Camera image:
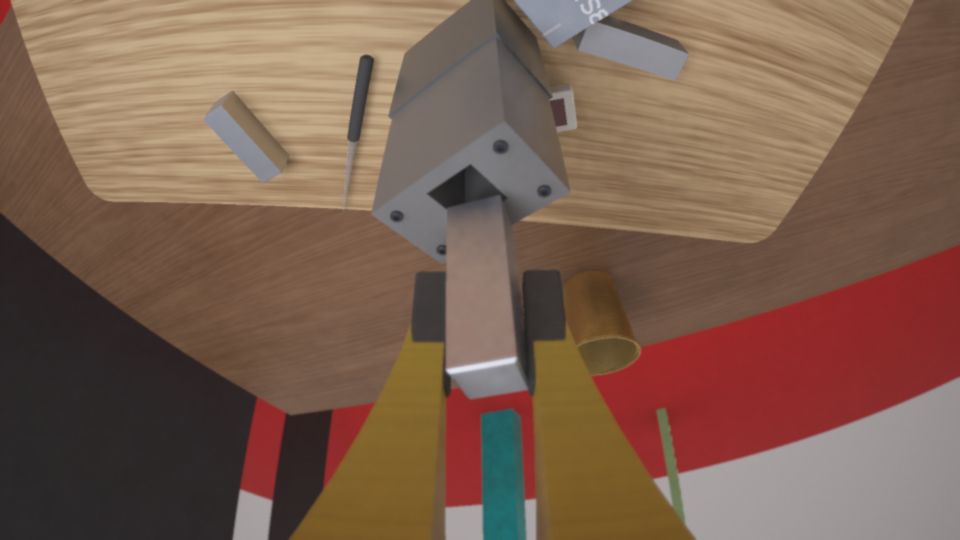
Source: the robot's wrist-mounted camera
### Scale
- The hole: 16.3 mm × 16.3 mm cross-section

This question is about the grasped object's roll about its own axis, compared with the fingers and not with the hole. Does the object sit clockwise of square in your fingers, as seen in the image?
No
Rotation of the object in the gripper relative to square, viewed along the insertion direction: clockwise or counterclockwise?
Counterclockwise
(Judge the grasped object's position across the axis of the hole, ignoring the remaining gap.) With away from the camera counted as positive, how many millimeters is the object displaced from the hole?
7 mm
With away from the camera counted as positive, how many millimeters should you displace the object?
-7 mm
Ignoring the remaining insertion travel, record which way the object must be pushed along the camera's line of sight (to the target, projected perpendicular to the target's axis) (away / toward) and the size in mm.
Toward, 7 mm
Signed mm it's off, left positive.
-4 mm
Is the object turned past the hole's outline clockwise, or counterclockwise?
clockwise
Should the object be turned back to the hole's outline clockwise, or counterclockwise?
counterclockwise
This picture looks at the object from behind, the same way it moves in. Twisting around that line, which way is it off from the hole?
Clockwise.
